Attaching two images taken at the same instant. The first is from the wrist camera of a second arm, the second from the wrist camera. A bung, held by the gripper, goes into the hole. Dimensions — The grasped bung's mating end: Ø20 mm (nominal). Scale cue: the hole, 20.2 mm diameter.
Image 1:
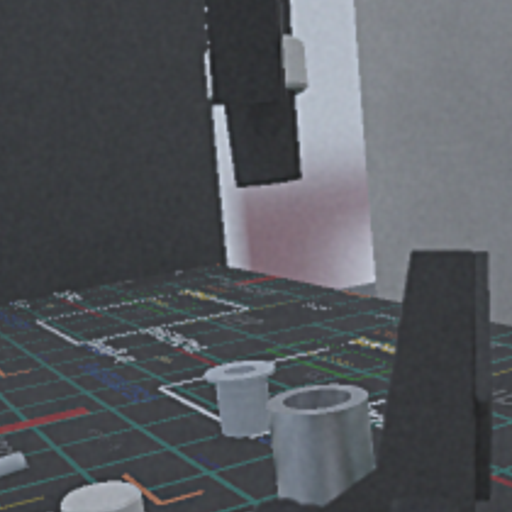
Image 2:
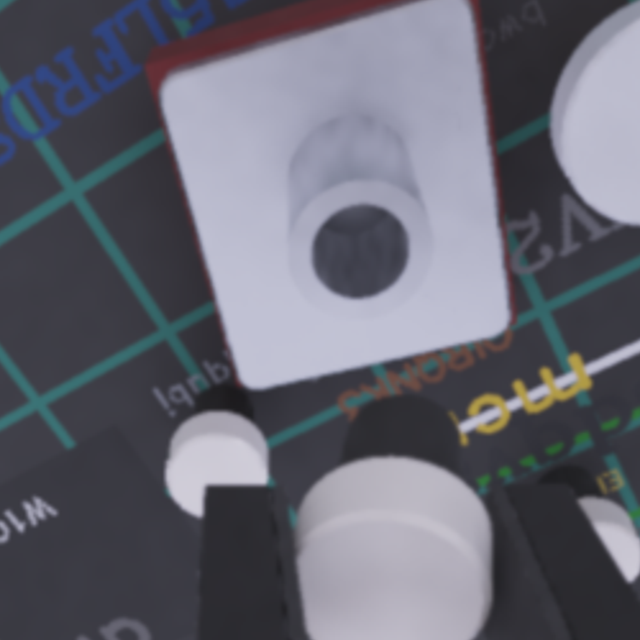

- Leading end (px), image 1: (268, 182)
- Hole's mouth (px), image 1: (317, 398)
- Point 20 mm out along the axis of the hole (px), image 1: (310, 332)
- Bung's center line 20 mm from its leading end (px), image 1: (260, 111)
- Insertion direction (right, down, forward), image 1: [0.07, 0.97, 0.22]
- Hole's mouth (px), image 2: (360, 252)
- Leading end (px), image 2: (403, 444)
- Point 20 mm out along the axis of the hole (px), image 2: (365, 292)
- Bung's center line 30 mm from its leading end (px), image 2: (389, 558)
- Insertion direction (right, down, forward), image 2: [0.08, -0.60, 0.80]
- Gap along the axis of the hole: 64 mm
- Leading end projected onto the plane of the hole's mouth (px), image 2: (377, 286)
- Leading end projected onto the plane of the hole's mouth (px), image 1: (292, 405)

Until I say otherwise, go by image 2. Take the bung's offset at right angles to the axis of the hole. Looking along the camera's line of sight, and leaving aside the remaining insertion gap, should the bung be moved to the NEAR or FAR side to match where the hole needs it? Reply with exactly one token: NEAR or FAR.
NEAR

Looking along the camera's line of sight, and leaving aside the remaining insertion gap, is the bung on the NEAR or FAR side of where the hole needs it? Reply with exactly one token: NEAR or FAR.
FAR

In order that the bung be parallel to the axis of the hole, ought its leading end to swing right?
No

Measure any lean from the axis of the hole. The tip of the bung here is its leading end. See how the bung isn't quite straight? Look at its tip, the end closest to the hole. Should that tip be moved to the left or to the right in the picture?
Left

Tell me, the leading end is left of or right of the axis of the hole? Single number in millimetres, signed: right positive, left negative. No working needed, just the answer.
2
